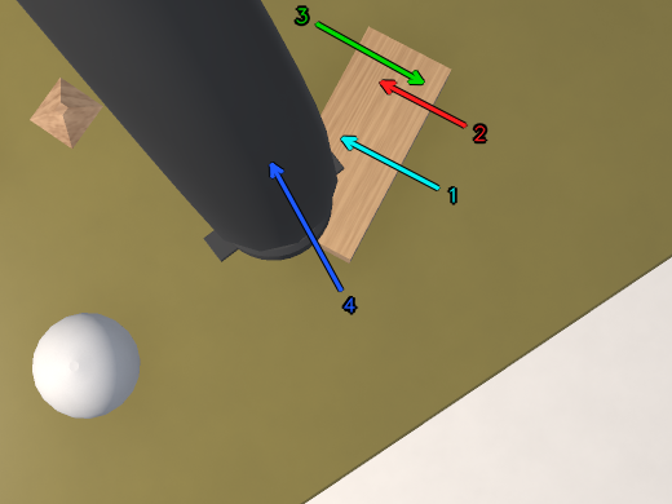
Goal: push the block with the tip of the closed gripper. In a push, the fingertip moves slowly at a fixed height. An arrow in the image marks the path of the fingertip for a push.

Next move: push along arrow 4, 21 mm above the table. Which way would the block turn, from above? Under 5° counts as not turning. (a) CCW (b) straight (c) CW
c

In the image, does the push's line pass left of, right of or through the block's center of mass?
Left of it

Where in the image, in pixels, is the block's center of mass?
(359, 146)

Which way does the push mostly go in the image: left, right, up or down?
up
